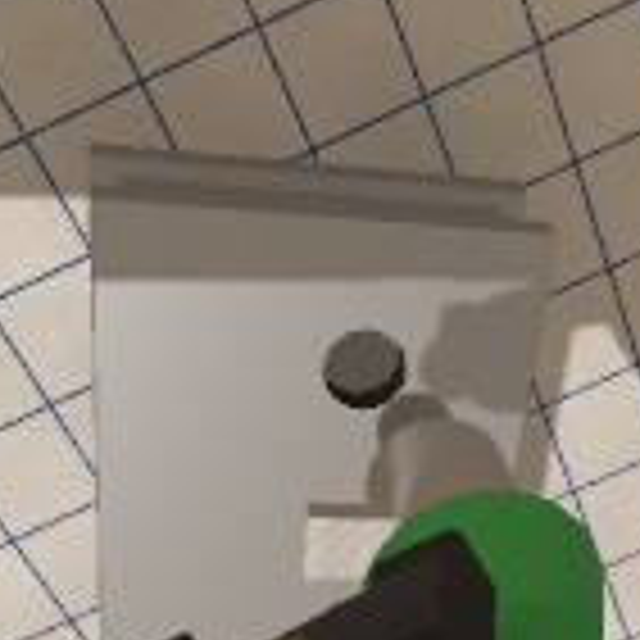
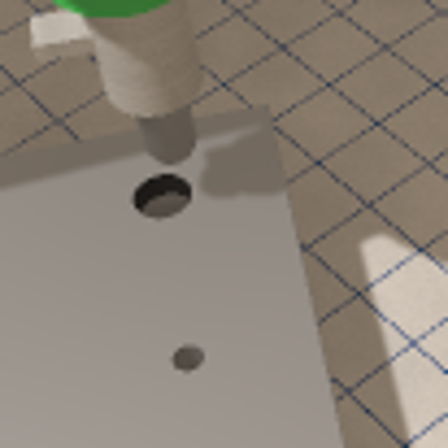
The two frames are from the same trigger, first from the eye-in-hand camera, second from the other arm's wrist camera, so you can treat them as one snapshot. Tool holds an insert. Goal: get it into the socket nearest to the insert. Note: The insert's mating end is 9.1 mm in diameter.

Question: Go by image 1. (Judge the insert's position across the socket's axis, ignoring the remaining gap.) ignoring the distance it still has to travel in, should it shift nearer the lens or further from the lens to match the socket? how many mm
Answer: nearer the lens, 3 mm
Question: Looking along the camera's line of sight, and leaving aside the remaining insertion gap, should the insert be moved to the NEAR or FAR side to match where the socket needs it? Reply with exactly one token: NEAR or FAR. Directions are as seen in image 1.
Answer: NEAR
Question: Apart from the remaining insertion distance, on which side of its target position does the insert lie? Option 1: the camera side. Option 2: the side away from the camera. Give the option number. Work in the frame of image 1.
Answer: 2
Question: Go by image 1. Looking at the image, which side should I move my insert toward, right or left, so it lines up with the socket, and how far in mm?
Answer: Left, 3 mm
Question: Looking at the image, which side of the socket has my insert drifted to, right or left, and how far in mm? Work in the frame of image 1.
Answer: Right, 3 mm
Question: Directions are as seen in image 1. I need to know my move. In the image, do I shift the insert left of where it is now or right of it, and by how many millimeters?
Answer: Left of it, 3 mm
